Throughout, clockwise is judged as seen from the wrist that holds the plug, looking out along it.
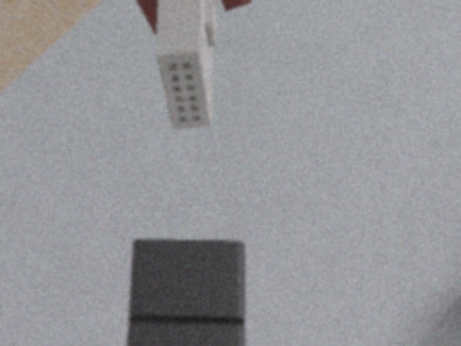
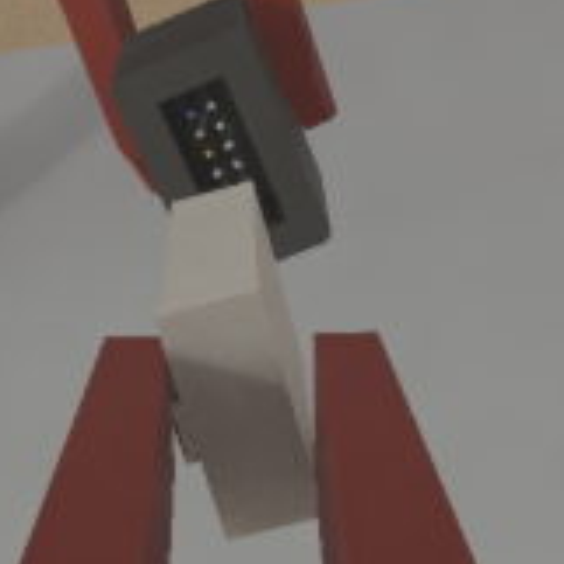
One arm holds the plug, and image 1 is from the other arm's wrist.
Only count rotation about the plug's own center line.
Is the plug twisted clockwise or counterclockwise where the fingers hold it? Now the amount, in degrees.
15 degrees counterclockwise
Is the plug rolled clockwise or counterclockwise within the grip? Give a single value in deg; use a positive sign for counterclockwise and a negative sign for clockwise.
15
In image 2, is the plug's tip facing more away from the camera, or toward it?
away
